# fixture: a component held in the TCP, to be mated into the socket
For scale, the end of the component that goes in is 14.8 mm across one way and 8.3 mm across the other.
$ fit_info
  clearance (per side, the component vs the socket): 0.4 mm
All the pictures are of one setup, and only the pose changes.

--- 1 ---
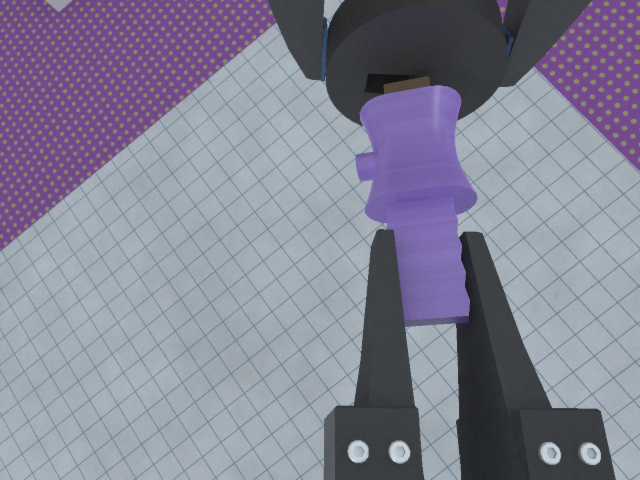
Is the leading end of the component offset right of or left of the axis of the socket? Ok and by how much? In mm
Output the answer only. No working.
5.6 mm right
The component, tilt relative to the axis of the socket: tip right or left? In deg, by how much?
1° left
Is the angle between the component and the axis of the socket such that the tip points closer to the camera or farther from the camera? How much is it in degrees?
1° farther
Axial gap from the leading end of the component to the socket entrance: 1.1 mm

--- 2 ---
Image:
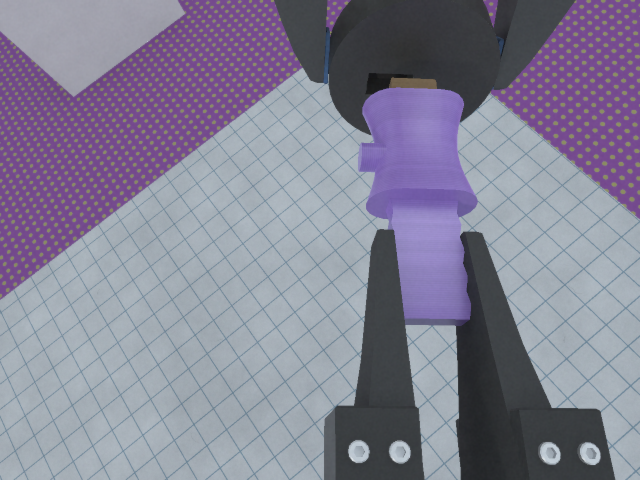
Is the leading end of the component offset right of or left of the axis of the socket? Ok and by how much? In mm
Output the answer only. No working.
7.0 mm right
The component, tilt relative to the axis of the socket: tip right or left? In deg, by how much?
2° right
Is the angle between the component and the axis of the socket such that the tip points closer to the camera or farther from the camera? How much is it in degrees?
9° closer
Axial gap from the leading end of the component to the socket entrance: 7.8 mm

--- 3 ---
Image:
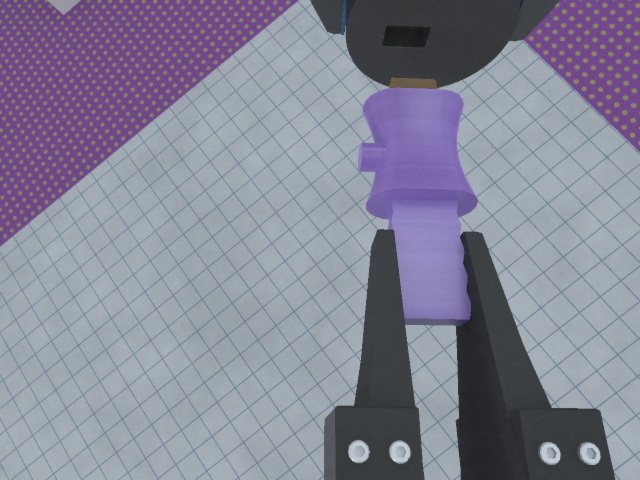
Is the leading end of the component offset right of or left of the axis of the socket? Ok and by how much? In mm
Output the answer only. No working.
0.0 mm
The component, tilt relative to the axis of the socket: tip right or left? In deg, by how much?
0°
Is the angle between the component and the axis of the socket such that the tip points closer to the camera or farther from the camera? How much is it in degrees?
0°
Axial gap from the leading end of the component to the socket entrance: 22.4 mm

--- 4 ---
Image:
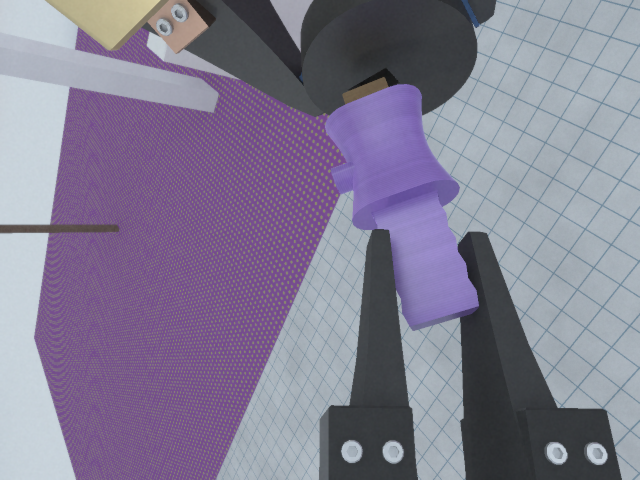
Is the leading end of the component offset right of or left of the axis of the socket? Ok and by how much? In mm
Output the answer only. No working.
3.0 mm left
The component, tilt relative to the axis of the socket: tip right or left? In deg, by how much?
10° left
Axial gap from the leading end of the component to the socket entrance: 7.5 mm

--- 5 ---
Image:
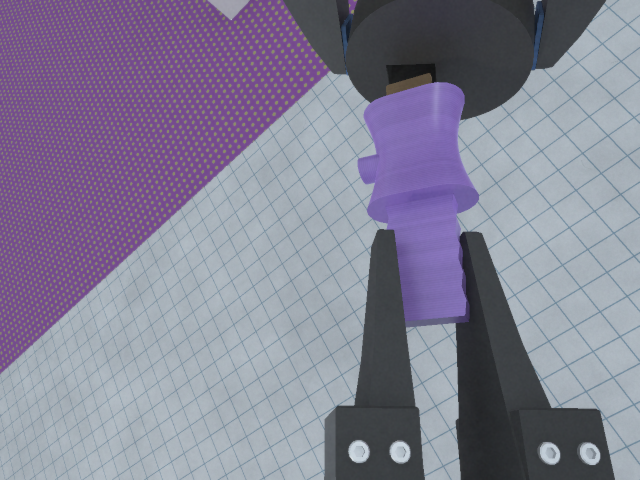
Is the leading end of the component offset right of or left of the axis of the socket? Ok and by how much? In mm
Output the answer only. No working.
0.3 mm right
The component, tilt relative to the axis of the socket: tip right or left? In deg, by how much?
10° left
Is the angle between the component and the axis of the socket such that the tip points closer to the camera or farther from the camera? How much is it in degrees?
3° farther
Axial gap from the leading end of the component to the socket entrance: 3.7 mm

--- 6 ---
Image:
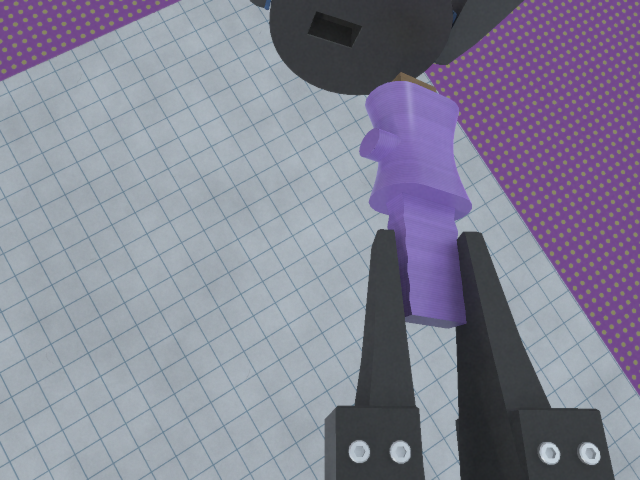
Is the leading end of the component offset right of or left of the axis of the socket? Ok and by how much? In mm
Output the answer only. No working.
24.7 mm right
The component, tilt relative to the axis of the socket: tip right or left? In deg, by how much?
2° left
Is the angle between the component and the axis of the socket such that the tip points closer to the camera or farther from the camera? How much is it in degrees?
2° closer
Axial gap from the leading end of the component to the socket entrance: 12.2 mm

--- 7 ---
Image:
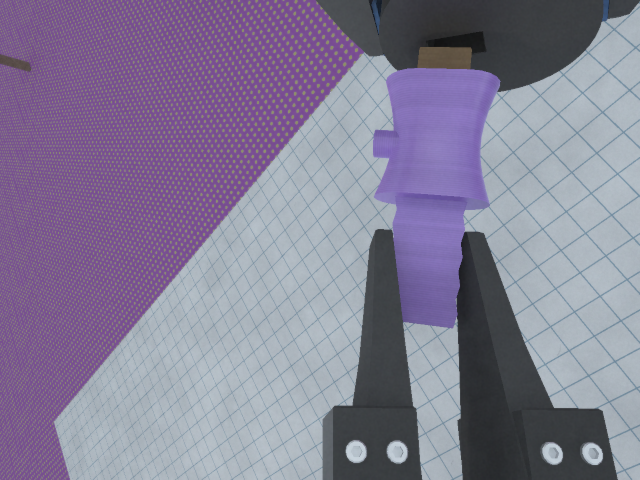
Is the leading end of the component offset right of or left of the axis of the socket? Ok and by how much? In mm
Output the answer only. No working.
3.2 mm left
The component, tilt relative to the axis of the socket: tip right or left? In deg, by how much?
1° right
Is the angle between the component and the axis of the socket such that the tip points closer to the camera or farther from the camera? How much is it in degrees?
9° closer
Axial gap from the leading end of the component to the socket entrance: 1.4 mm

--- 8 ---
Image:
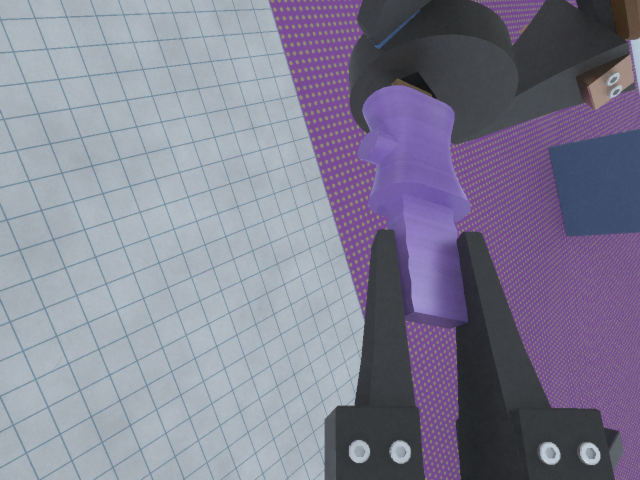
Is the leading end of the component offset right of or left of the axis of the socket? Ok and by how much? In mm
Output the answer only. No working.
3.0 mm left
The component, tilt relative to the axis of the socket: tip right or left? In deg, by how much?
1° left
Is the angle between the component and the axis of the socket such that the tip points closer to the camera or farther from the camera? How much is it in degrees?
3° farther
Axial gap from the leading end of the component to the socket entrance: 4.5 mm
